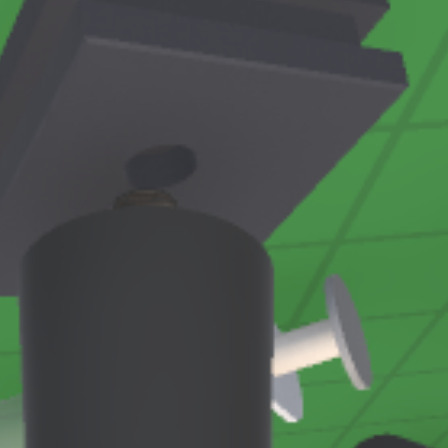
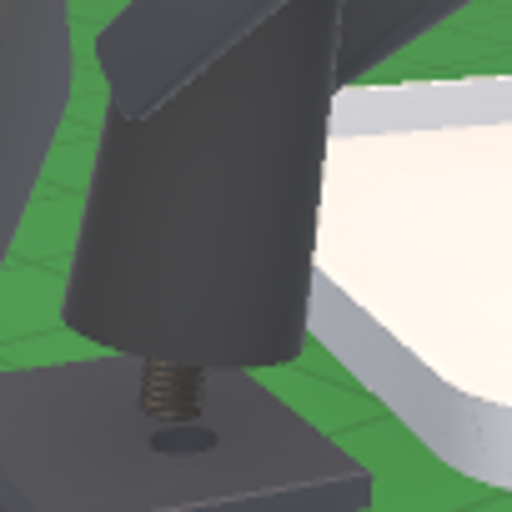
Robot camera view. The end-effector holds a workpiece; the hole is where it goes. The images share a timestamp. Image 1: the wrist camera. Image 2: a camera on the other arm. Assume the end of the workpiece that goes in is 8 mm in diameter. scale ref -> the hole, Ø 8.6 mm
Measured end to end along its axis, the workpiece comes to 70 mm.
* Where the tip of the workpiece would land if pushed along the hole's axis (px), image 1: [142, 192]
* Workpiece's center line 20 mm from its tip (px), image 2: [196, 249]
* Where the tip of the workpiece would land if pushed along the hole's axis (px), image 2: [169, 425]
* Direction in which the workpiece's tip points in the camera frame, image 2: [-0.18, 0.97, 0.15]
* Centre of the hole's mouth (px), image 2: [183, 440]
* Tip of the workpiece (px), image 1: [145, 207]
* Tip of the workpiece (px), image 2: [169, 410]
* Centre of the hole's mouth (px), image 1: [160, 167]
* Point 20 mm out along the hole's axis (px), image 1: [190, 328]
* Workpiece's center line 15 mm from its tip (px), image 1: [146, 320]
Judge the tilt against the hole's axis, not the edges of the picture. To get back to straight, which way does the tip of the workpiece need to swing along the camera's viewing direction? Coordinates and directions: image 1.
Toward the camera
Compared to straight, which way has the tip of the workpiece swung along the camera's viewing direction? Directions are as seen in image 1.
Away from the camera
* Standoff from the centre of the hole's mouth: 2 mm
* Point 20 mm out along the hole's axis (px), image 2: [182, 278]
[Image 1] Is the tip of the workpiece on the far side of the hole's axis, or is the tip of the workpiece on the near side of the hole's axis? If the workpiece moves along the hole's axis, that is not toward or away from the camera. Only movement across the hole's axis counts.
Far side
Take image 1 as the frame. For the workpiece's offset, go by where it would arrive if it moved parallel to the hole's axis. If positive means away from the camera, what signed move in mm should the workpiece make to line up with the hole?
-4 mm
